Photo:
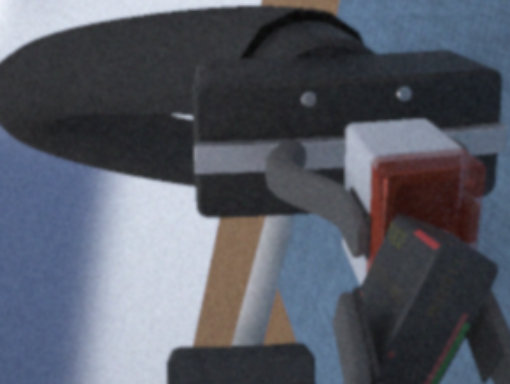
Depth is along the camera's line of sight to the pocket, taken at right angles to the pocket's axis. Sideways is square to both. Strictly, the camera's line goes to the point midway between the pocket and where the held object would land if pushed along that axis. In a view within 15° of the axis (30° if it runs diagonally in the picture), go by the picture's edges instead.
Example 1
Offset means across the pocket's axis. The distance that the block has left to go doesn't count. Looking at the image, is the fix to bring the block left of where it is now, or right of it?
The fix is to bring it right.

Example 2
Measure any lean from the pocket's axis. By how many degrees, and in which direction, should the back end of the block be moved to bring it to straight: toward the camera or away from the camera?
7°, away from the camera

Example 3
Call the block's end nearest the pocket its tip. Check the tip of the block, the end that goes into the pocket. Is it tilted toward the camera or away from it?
Away from it

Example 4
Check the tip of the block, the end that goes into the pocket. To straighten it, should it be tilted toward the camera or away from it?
Toward the camera

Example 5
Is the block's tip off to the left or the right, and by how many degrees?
The left, 6°

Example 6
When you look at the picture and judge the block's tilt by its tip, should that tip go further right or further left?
The tip should go further right.

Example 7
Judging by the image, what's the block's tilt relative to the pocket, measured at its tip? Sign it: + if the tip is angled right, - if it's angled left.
-6°

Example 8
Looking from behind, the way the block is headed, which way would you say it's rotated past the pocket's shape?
Clockwise.

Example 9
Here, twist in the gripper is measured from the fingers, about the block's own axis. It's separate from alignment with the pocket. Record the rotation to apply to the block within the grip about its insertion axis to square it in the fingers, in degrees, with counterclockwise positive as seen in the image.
+26°
